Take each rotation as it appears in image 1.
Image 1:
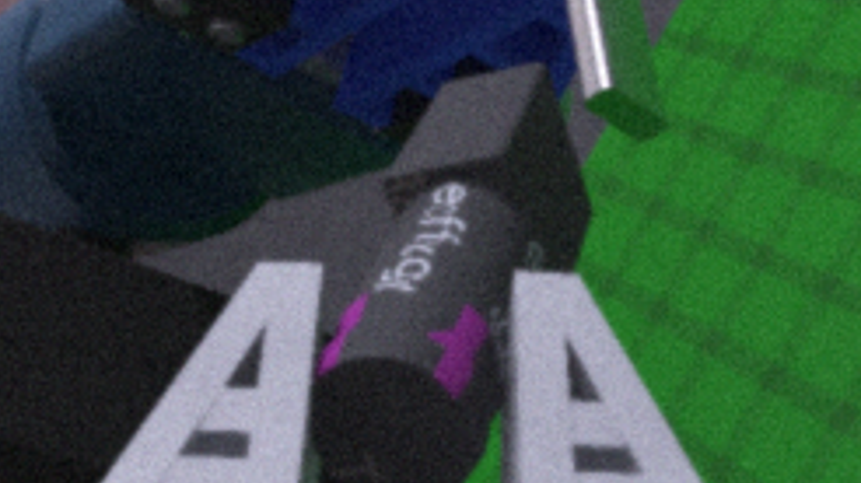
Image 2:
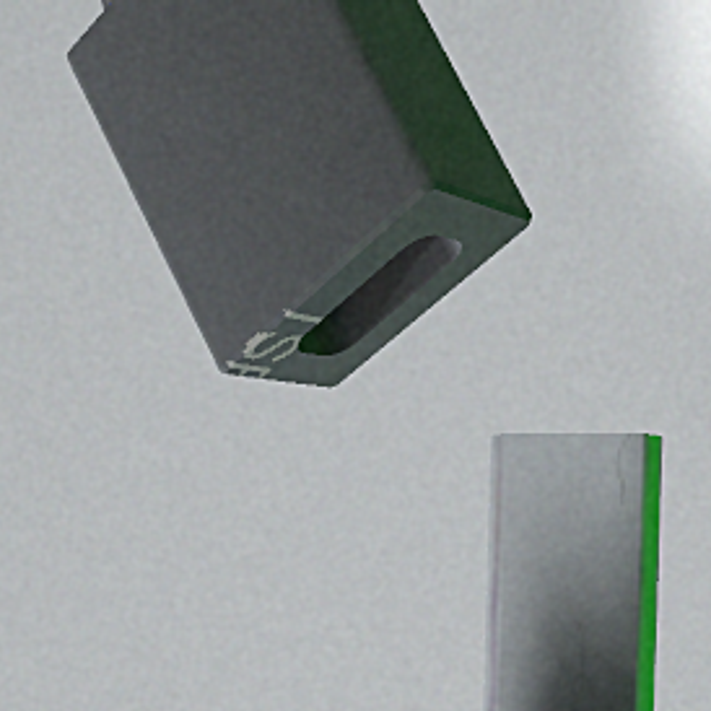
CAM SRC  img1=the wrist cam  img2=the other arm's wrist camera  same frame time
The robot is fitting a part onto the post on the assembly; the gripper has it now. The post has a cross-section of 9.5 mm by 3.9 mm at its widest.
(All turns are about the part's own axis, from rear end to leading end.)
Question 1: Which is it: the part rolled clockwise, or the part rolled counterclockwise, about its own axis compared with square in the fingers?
counterclockwise
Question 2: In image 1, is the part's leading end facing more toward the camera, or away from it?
away
